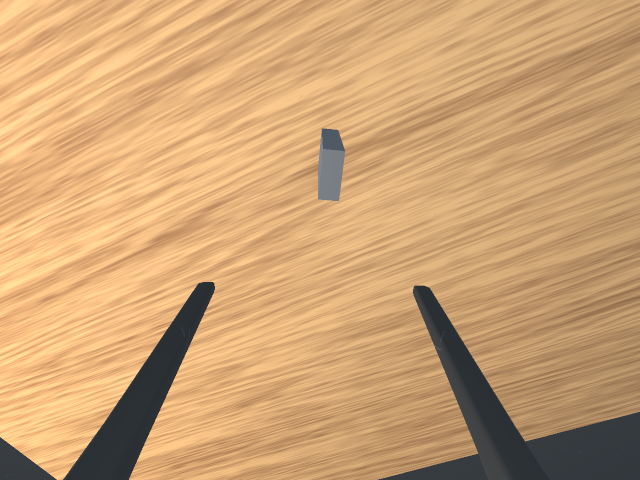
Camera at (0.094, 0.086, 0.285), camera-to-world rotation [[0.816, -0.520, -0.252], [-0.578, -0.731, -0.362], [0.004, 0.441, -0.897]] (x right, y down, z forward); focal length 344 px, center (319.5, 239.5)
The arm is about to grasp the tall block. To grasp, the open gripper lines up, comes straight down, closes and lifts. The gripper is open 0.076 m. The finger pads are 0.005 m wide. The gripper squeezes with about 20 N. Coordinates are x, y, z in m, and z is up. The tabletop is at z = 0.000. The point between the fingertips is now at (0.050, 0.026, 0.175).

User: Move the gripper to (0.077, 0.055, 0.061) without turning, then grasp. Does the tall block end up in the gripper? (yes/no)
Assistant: no

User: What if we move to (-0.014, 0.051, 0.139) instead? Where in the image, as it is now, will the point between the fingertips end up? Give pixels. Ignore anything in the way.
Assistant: (180, 275)

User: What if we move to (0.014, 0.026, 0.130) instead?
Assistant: (260, 272)
